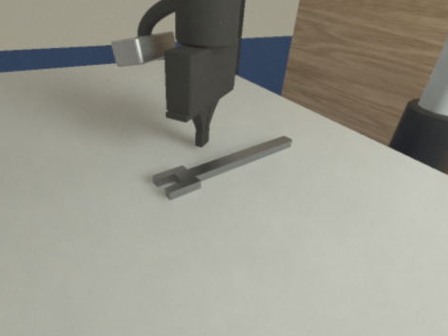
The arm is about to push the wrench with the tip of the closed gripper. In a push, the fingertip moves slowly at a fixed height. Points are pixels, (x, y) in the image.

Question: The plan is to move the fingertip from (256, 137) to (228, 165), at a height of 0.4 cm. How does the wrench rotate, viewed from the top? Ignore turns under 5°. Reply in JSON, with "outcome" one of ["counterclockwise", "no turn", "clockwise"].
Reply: {"outcome": "clockwise"}
